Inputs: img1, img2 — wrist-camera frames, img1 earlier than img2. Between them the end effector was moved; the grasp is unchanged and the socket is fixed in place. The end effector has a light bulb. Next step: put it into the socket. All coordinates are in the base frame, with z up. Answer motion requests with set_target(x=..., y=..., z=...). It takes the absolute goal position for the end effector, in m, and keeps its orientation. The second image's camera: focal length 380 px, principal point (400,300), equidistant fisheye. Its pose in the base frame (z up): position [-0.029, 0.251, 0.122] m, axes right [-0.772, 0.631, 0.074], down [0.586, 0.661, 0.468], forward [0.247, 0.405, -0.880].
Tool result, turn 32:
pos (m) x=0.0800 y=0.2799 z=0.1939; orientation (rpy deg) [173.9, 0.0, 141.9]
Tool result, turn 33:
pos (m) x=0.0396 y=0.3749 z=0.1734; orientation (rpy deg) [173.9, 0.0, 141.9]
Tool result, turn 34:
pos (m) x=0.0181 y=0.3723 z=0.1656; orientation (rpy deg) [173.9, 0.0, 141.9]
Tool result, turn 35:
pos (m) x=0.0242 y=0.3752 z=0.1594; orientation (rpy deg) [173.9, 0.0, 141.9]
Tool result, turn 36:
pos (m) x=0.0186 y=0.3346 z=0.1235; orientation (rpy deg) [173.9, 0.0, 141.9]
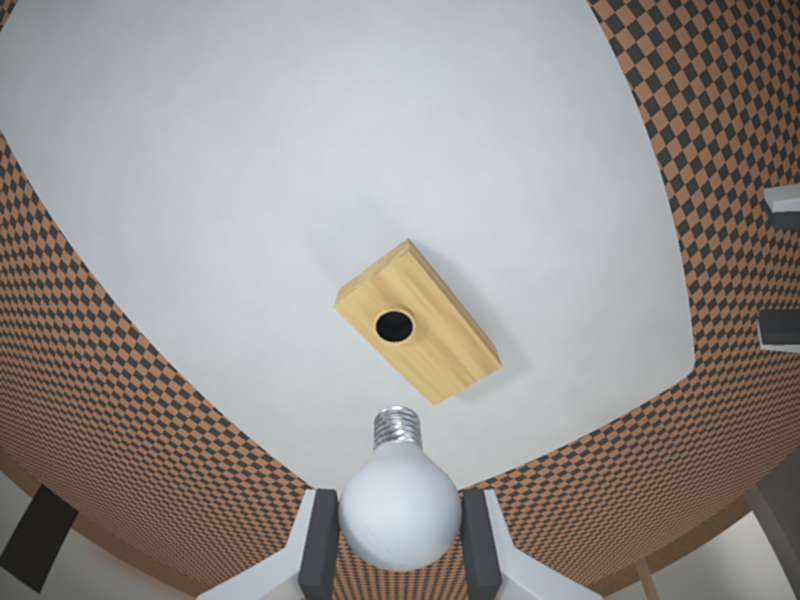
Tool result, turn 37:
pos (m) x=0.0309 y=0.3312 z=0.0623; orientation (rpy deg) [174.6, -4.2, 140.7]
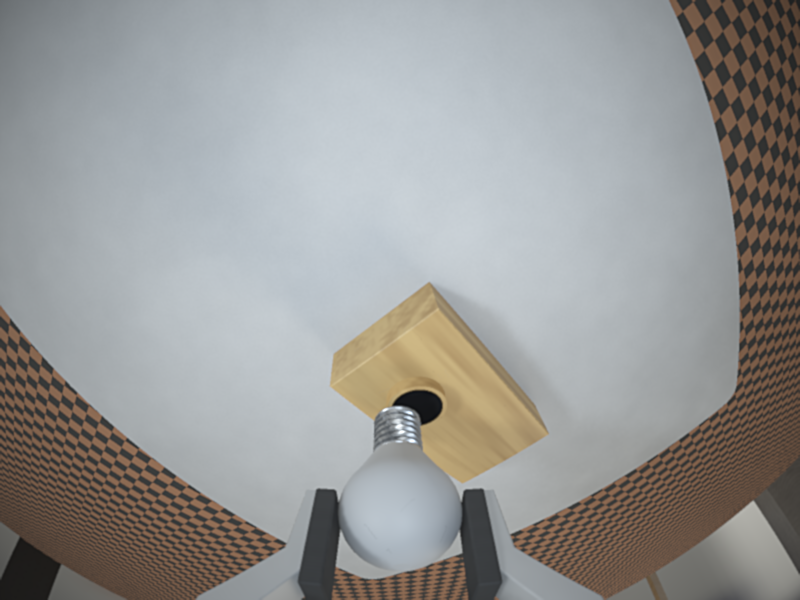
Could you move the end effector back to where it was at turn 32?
set_target(x=0.0800, y=0.2799, z=0.1939)
